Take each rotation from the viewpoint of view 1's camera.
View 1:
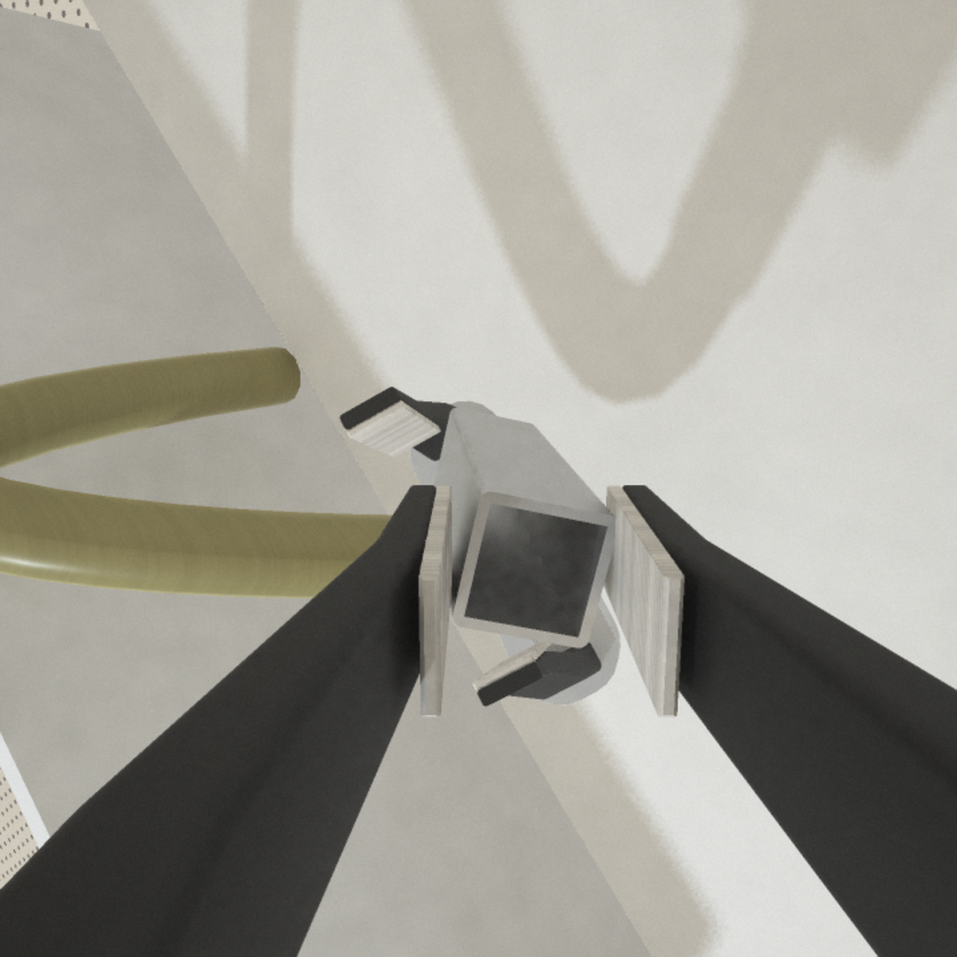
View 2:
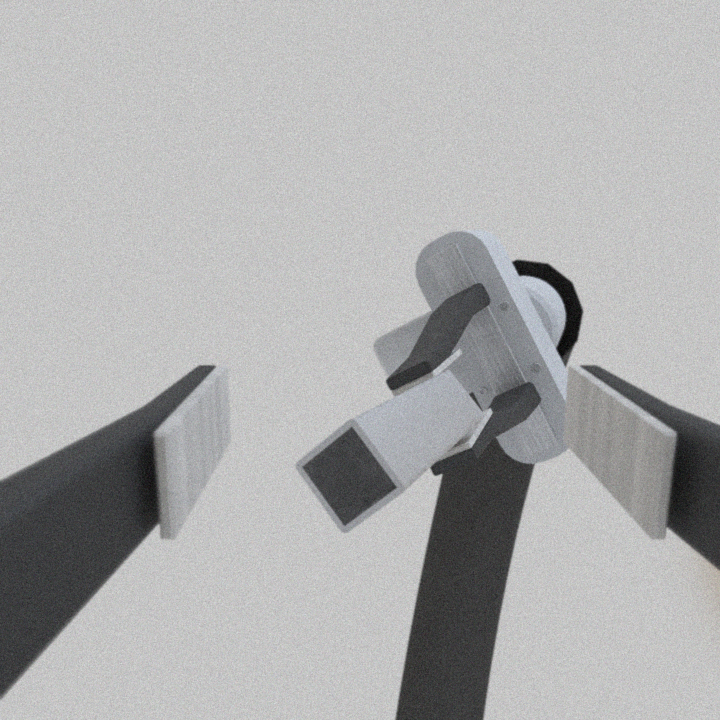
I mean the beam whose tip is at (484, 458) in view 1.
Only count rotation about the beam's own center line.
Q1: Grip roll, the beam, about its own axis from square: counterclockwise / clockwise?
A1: Clockwise
